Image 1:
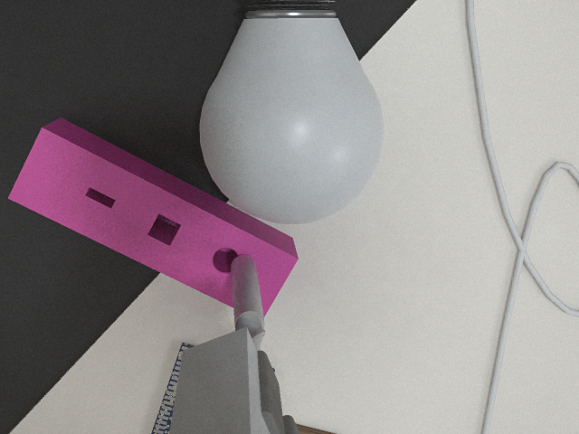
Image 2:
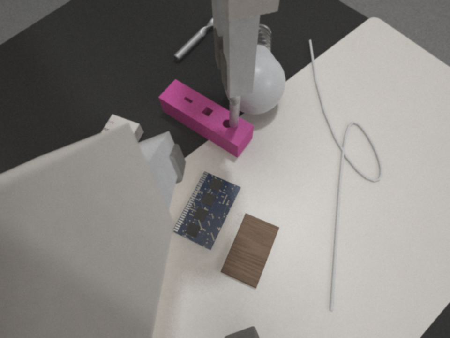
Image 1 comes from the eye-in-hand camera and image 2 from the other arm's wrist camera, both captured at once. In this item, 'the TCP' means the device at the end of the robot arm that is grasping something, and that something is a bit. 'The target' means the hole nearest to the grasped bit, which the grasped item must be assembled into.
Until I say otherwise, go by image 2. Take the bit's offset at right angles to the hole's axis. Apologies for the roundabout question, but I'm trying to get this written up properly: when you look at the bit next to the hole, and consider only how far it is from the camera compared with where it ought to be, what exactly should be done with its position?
Move it farther from the camera
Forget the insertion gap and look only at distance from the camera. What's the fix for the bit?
Move it away from the camera.
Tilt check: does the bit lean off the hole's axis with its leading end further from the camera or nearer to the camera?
Further
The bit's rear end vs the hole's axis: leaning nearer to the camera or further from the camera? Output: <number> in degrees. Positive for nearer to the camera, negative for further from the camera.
5
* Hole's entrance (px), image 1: [225, 260]
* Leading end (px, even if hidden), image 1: [243, 265]
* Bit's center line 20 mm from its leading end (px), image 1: [246, 294]
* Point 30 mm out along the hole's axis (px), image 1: [224, 296]
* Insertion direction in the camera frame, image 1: [-0.07, -0.26, 0.96]
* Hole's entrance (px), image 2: [227, 123]
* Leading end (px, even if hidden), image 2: [233, 123]
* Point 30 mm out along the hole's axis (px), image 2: [226, 102]
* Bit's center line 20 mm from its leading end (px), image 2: [234, 112]
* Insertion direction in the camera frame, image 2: [0.02, 0.39, 0.92]
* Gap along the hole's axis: 2 mm
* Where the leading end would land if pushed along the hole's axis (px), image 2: [233, 125]
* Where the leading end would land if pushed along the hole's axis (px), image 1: [243, 263]
